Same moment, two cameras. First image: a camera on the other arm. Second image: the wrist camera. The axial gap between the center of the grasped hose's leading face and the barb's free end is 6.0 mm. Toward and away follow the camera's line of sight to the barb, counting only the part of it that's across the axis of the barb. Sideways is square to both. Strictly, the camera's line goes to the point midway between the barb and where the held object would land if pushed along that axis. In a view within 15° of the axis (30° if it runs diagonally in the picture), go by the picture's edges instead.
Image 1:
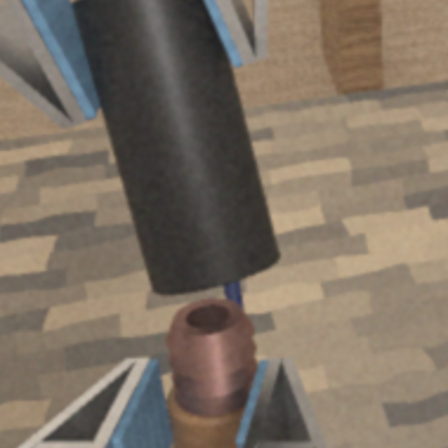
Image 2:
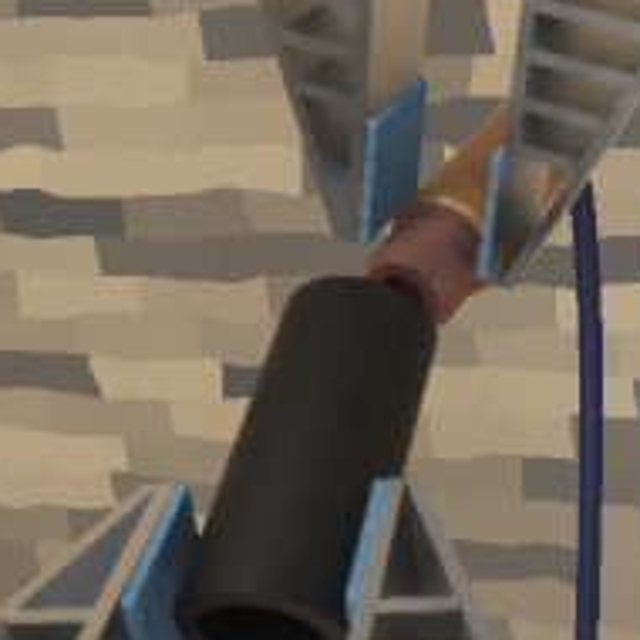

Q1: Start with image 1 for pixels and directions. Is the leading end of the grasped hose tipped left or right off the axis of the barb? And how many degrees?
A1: 7 deg right
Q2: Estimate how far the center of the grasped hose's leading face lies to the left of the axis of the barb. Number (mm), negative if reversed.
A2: -1.9
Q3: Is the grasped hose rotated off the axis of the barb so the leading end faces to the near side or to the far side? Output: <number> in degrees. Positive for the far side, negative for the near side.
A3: -19
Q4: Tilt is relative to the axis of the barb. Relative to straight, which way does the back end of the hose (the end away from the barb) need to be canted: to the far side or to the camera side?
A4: Camera side
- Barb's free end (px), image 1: (208, 316)
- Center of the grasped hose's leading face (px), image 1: (217, 274)
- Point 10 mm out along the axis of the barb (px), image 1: (199, 251)
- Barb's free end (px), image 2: (400, 299)
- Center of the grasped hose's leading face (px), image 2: (361, 326)
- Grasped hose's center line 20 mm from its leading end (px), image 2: (314, 477)
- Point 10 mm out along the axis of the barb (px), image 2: (361, 344)
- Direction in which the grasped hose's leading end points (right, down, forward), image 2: [0.09, -0.73, 0.68]
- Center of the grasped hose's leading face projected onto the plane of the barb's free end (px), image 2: (385, 299)
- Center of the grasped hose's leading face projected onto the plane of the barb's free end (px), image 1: (222, 313)
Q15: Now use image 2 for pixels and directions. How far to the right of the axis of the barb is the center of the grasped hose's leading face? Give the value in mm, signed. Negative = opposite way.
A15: -1.3
